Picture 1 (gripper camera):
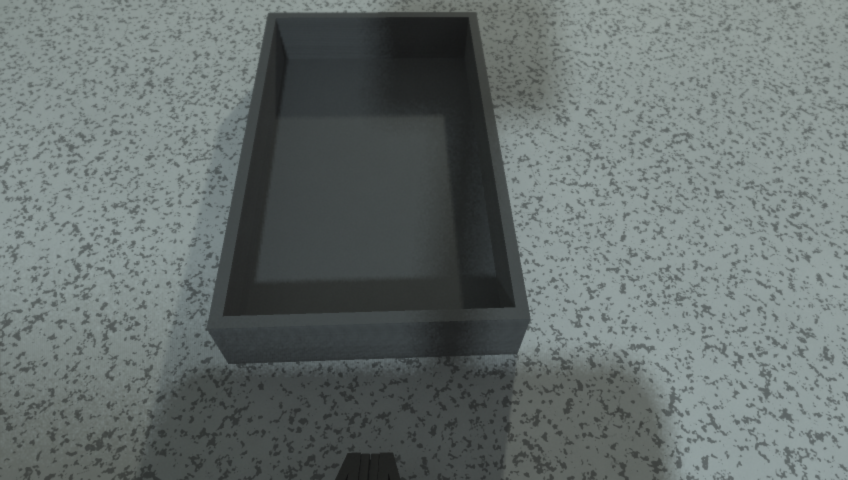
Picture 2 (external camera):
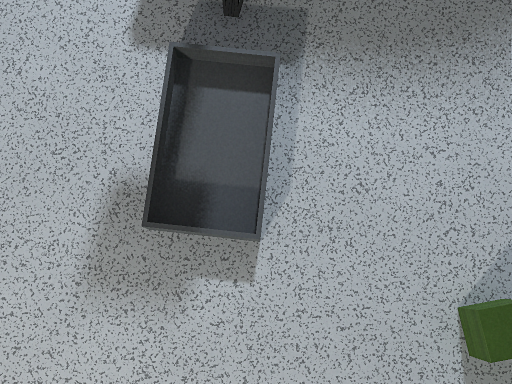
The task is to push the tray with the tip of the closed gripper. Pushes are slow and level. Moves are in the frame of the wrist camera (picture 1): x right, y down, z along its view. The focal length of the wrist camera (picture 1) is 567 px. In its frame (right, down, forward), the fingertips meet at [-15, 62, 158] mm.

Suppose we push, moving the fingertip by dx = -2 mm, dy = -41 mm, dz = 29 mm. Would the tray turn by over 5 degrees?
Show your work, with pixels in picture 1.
The push goes from [370, 463] to [372, 305].
In picture 1, it goes mostly up.
The center of mass is at [374, 166]. Projected to the push's height, it's at [373, 158].
The push's line passes through the center of mass.
Pushing up, through the center of mass, slides it with almost no turn.
Answer: No.
